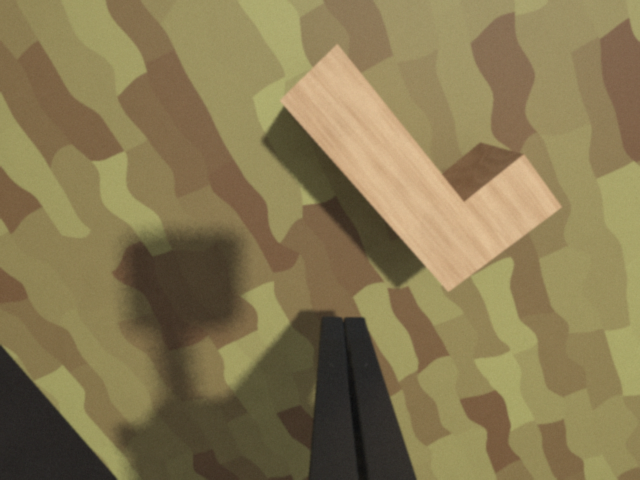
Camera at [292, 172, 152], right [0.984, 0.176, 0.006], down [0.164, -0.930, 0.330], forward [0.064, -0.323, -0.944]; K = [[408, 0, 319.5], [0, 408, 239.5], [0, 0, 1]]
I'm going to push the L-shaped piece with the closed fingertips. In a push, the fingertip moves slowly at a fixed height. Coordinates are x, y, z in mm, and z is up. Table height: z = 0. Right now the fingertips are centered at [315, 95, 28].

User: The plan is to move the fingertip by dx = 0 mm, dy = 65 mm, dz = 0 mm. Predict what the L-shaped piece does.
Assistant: It slides, and turns clockwise by about 30° (seen from above).

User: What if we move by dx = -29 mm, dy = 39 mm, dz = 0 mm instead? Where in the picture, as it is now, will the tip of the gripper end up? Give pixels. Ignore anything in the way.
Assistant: [276, 219]

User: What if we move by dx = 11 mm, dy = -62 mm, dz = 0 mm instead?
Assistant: [338, 474]

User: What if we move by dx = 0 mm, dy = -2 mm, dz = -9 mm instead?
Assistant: [339, 330]
